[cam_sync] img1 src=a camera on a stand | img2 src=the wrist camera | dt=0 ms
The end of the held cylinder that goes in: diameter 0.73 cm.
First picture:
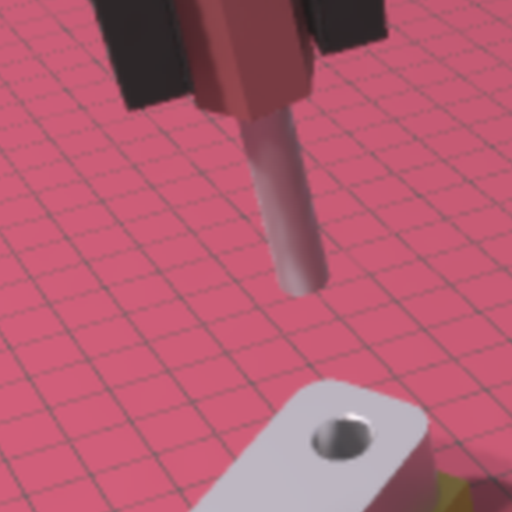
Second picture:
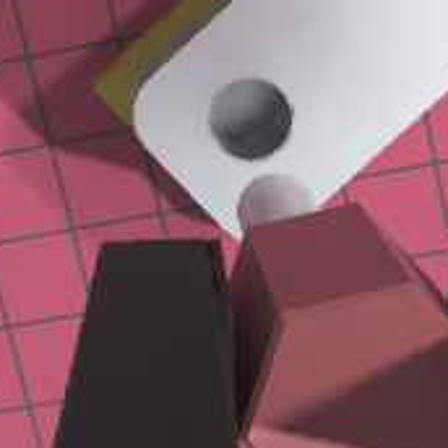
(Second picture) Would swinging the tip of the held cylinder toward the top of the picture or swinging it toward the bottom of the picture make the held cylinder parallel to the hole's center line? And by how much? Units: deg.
1 deg up
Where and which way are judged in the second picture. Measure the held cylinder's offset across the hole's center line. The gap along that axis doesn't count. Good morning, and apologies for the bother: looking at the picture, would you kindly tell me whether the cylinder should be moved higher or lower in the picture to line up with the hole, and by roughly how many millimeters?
Higher, by 3.4 mm
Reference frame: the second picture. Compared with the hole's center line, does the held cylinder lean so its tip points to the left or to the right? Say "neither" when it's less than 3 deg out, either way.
neither
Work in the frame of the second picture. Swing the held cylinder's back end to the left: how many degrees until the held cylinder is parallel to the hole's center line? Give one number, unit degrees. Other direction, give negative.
1
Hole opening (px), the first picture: (343, 437)
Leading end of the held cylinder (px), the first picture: (304, 279)
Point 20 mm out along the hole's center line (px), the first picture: (320, 337)
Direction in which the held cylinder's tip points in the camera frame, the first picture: [0.20, 0.73, 0.65]
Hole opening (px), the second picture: (250, 120)
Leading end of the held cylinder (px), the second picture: (275, 210)
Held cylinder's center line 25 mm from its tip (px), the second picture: (308, 278)
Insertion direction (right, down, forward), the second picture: [0.00, -0.18, 0.98]
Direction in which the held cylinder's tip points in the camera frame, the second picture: [-0.02, -0.17, 0.99]
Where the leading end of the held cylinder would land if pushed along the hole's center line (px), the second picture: (252, 150)
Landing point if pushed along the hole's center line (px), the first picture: (336, 423)
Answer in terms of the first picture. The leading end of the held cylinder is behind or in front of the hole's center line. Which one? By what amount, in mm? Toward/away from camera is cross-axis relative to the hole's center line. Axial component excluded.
3.4 mm behind
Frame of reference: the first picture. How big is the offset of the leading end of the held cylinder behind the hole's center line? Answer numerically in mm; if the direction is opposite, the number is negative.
3.4
